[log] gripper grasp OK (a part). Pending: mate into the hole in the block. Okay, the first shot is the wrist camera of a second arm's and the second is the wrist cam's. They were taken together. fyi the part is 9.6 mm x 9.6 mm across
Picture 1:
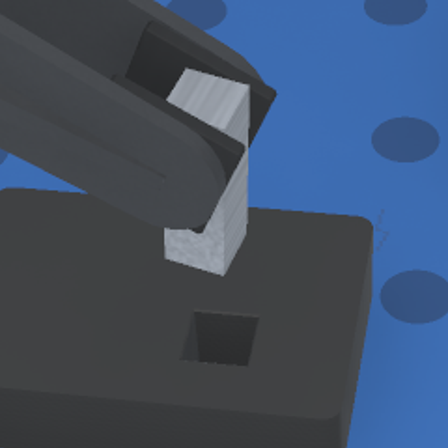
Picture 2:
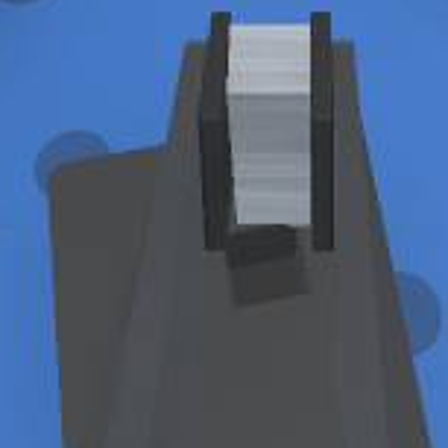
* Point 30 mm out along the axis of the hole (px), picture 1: (207, 204)
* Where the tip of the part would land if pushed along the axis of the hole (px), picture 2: (279, 262)
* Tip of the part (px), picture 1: (206, 245)
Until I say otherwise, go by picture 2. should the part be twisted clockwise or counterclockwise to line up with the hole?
counterclockwise
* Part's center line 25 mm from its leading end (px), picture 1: (205, 124)
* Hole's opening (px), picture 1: (220, 337)
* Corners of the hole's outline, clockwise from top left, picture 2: (223, 234), (294, 220), (309, 291), (235, 306)
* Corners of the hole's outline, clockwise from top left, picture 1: (193, 310), (258, 316), (247, 365), (181, 358)
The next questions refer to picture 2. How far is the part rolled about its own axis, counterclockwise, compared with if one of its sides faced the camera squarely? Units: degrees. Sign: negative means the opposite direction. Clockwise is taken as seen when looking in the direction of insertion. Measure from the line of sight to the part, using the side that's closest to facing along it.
-3
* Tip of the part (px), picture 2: (274, 191)
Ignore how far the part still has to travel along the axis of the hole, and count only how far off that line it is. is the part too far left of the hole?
no
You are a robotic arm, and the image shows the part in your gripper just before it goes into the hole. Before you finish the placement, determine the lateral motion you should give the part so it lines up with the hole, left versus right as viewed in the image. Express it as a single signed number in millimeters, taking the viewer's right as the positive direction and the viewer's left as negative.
-2.0 mm
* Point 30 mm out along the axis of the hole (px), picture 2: (257, 166)
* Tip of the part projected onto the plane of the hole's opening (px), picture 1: (216, 345)
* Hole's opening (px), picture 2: (265, 262)
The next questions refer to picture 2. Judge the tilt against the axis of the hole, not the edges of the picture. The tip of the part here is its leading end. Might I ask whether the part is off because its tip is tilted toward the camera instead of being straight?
Yes
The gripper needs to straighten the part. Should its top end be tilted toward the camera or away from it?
toward
